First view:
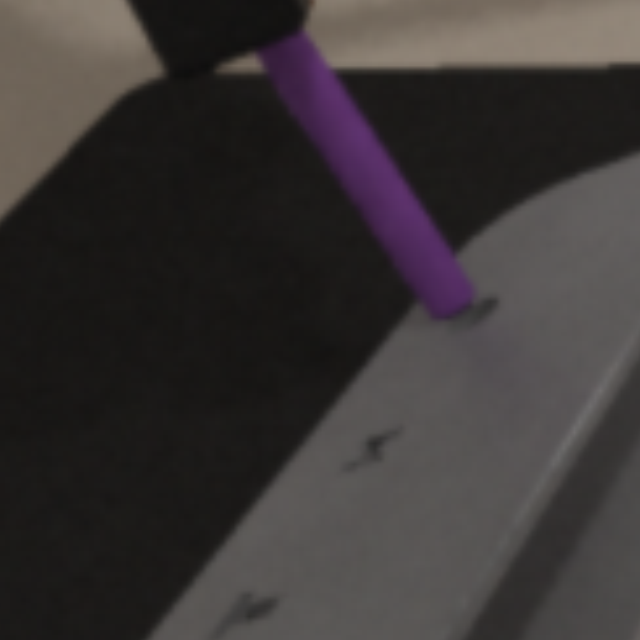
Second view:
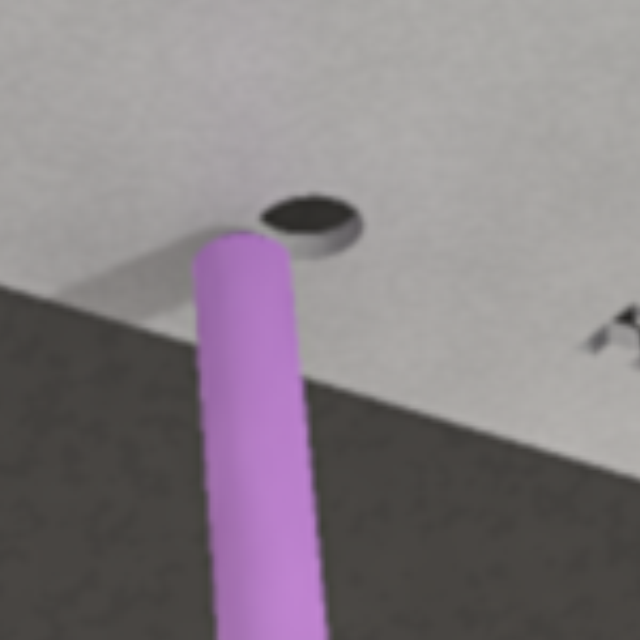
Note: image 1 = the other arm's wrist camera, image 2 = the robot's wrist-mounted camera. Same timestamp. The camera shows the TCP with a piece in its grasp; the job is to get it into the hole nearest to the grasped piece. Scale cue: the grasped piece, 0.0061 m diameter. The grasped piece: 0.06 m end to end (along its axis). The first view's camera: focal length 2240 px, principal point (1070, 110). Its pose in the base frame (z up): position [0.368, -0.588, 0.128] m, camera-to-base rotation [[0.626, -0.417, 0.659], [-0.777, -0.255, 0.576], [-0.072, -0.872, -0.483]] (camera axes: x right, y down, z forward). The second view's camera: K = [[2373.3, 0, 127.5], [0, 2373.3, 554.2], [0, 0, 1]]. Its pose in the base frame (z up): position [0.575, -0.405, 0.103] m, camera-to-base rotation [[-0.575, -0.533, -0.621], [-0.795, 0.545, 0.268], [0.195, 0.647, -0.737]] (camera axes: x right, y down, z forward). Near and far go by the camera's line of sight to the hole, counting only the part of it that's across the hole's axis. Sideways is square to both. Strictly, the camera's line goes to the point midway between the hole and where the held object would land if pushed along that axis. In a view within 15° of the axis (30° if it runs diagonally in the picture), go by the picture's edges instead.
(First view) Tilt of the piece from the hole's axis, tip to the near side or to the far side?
far side
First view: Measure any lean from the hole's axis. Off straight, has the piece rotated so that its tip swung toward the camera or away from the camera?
Away from the camera
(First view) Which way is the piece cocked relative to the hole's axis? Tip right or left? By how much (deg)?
left, 1 degree
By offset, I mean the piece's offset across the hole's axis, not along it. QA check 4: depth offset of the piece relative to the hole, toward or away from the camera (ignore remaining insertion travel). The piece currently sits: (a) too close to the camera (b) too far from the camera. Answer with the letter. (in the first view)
b
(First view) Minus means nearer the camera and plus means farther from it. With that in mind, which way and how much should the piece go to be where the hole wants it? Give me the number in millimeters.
-4.5 mm
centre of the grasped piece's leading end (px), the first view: (457, 309)
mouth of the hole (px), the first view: (473, 315)
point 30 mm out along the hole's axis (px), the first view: (330, 108)
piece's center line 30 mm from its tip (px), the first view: (321, 104)
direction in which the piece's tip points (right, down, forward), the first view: [0.41, 0.82, 0.39]
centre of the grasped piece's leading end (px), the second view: (240, 251)
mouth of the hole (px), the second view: (309, 228)
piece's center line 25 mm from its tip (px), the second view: (269, 601)
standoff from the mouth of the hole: 0.2 mm
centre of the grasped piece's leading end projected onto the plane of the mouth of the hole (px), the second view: (240, 248)
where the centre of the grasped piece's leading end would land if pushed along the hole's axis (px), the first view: (458, 311)
